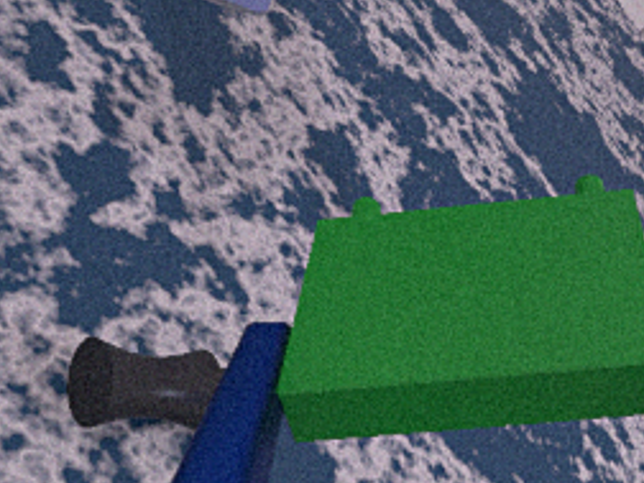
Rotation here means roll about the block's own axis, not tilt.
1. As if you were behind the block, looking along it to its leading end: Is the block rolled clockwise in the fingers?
no
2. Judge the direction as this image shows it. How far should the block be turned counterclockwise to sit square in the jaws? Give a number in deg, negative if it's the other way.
-7
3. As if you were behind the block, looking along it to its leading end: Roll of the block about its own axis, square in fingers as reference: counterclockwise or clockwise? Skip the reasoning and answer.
counterclockwise
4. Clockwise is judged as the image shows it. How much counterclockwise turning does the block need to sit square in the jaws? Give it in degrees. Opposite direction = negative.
-7
